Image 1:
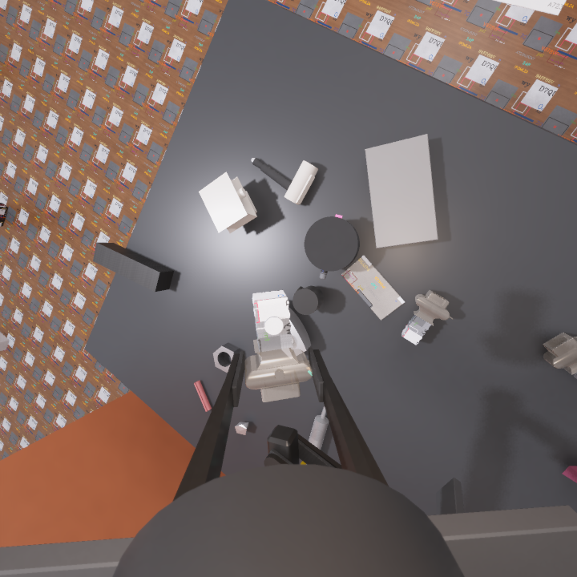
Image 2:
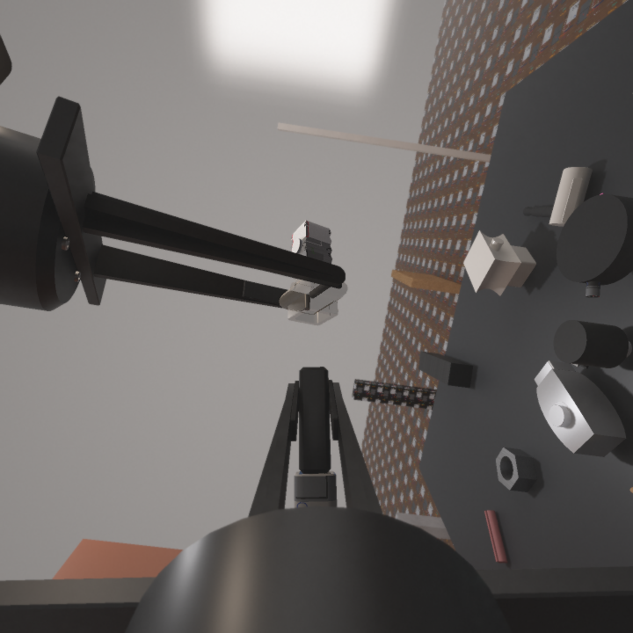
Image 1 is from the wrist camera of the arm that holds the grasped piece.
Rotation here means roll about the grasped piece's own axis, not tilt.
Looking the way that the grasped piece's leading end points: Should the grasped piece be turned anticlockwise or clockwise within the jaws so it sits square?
clockwise
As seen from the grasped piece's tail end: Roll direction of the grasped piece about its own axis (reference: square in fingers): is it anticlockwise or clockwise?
anticlockwise
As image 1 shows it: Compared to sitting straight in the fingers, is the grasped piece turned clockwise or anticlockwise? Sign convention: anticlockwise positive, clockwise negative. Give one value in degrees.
6
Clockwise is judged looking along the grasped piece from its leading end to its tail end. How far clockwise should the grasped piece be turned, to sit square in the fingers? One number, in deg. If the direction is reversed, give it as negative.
-6
